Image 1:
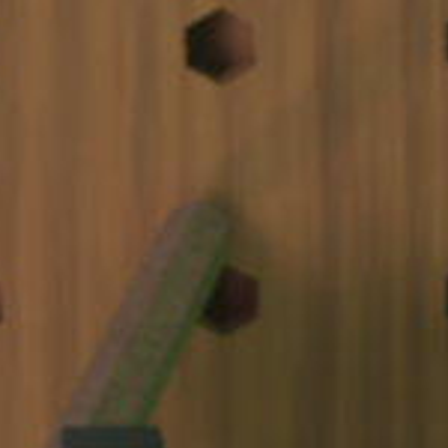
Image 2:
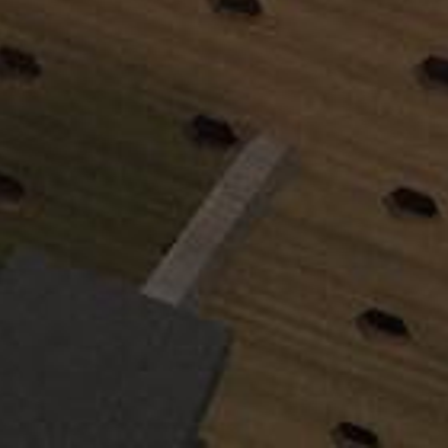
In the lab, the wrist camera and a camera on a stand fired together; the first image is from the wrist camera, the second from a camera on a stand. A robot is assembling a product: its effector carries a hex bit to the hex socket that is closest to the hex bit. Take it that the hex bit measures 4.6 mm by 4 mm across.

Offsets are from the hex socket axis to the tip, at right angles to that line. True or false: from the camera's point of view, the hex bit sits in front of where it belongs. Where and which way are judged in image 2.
True
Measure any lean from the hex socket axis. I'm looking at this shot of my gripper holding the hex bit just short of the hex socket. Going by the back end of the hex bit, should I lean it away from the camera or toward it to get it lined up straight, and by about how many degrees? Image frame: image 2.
Away from the camera, 17°
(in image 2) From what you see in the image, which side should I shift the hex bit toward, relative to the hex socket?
The left
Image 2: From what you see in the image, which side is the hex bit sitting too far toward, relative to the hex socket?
The right
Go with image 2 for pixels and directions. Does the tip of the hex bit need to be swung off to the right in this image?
No.
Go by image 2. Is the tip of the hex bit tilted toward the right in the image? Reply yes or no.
yes
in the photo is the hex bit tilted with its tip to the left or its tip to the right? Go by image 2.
right
